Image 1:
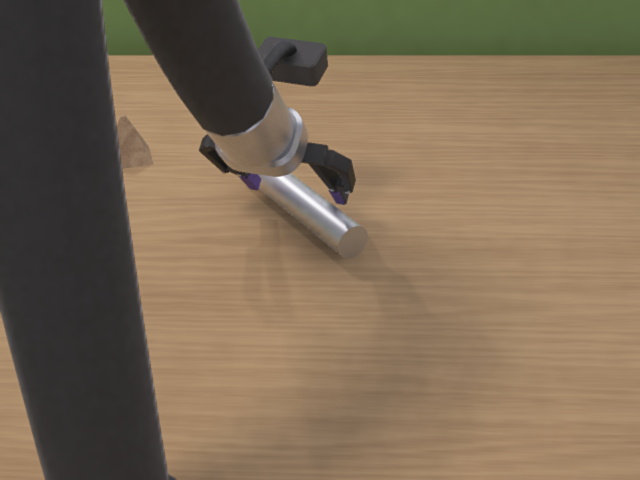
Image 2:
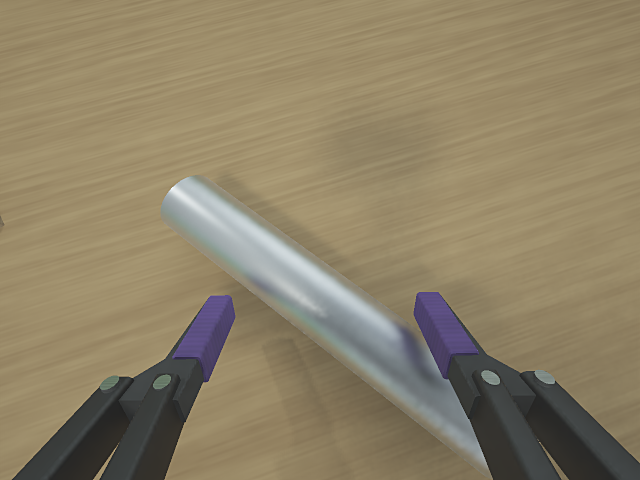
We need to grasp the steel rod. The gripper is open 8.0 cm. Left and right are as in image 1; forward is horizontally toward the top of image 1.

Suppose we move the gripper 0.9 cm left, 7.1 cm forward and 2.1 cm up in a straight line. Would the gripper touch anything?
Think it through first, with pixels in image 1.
Path of the gripper's tip: [298, 190] to [290, 139]
Height above the table: 2.7 cm to 4.7 cm
Nothing is in the way.
Answer: No
